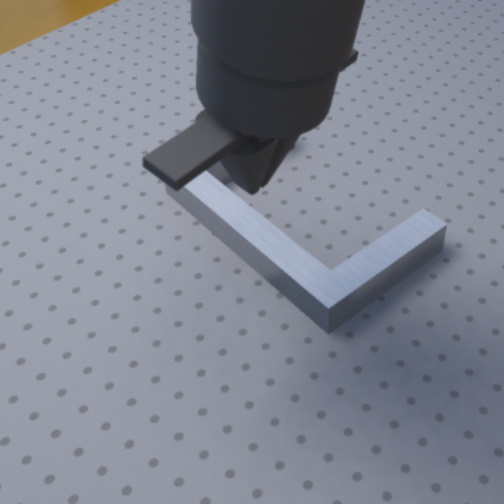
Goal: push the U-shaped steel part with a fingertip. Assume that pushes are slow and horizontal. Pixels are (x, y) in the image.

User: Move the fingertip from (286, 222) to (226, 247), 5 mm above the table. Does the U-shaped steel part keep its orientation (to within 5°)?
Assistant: Yes

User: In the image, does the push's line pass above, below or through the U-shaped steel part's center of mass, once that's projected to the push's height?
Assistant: Through it

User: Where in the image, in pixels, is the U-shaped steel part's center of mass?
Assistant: (280, 218)

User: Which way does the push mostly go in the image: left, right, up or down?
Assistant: left
